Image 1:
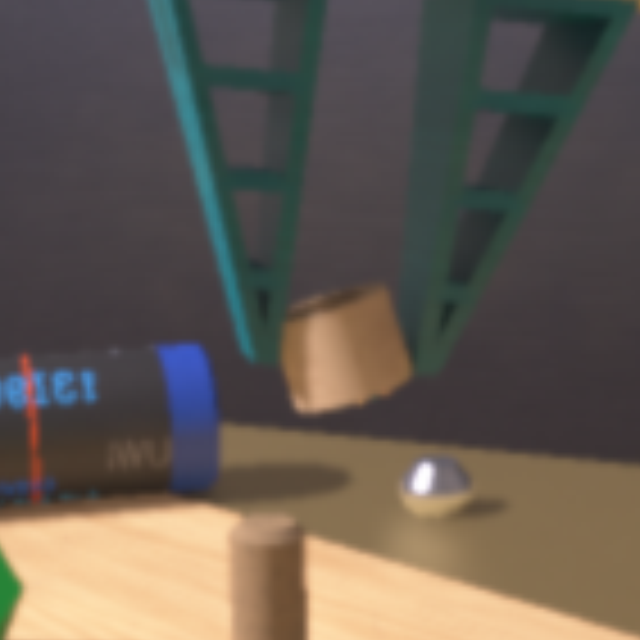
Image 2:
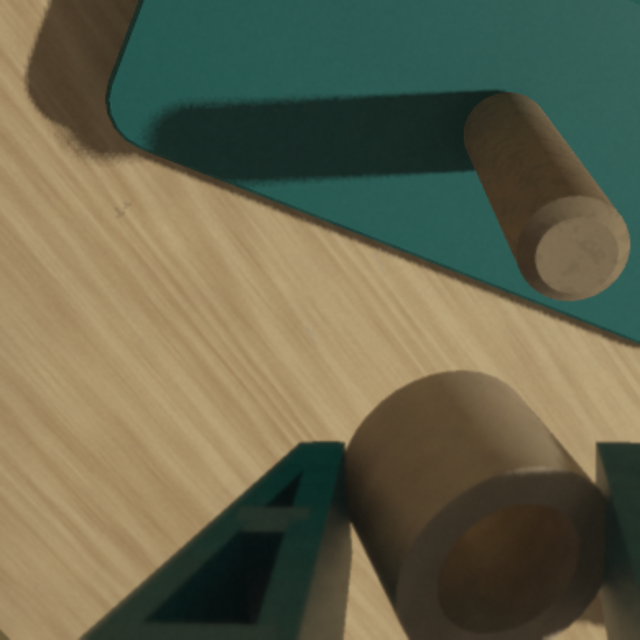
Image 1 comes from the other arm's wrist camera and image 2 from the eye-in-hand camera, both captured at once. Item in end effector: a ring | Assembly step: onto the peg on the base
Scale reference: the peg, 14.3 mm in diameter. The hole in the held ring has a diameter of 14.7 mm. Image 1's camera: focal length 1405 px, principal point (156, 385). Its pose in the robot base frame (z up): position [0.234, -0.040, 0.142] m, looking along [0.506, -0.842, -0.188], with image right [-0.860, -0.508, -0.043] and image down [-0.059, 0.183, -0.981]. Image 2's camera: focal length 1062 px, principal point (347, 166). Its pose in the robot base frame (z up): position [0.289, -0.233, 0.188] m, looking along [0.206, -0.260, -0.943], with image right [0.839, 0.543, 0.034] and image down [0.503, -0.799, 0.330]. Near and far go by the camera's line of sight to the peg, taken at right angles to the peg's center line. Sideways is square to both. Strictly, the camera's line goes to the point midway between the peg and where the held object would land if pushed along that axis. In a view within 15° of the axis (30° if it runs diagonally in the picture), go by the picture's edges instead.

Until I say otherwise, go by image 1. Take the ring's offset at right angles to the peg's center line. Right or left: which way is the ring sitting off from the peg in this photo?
right
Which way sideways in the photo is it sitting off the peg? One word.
right
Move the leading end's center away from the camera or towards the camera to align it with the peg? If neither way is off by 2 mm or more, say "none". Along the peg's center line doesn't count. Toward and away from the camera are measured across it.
towards
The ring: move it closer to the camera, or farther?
Closer
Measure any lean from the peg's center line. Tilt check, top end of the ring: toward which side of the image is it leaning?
Left
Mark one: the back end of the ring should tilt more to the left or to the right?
right
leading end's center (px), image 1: (354, 390)
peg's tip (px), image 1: (266, 522)
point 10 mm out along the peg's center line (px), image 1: (265, 468)
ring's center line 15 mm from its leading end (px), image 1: (330, 315)
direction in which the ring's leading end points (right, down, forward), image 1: [0.32, 0.93, 0.16]
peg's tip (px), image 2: (577, 256)
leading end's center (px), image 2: (438, 461)
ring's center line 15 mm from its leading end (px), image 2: (498, 552)
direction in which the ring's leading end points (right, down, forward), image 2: [-0.31, -0.34, 0.89]
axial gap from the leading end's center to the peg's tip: 20.7 mm
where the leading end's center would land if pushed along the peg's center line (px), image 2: (419, 364)
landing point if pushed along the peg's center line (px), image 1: (356, 495)
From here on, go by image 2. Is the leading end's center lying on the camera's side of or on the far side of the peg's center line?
far side
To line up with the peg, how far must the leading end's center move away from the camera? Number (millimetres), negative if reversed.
-7.2
